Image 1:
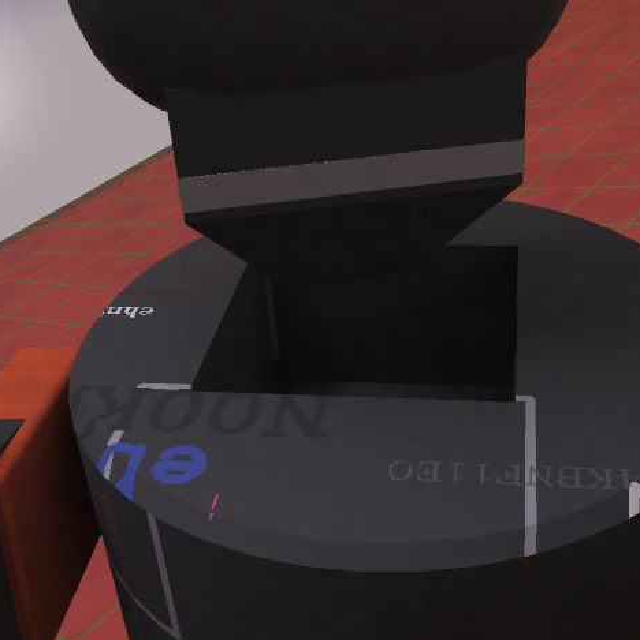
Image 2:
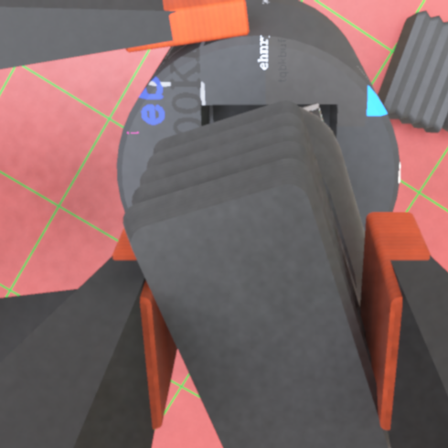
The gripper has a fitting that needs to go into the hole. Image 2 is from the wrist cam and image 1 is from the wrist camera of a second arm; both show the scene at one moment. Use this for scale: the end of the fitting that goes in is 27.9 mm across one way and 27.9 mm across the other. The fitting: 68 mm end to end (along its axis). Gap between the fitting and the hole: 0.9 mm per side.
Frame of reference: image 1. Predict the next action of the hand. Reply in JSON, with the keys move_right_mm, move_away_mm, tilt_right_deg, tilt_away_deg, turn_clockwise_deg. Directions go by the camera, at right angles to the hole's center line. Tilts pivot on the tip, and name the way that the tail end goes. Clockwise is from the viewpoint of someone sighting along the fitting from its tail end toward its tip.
{"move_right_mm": 2.6, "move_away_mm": -0.6, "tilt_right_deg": 0, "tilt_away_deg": 0, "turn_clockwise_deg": 18}
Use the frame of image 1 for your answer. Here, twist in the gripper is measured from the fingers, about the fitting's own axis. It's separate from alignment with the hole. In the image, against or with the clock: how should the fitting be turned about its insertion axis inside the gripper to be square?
with the clock
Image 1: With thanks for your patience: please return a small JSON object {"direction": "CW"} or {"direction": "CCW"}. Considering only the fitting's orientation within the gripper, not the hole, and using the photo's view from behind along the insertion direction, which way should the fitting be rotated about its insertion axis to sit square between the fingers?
{"direction": "CW"}
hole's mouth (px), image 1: (369, 311)
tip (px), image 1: (339, 252)
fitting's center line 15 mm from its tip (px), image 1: (328, 104)
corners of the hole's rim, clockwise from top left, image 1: (257, 241), (518, 245), (515, 402), (188, 391)
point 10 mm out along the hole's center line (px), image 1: (364, 222)
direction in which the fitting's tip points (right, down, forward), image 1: [0.04, 0.82, 0.56]
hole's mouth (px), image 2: (269, 169)
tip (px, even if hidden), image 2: (269, 168)
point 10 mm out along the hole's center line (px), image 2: (269, 186)
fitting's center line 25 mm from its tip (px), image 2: (269, 216)
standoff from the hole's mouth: 6.7 mm
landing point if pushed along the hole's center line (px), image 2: (269, 158)
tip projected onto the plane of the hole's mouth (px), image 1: (343, 310)
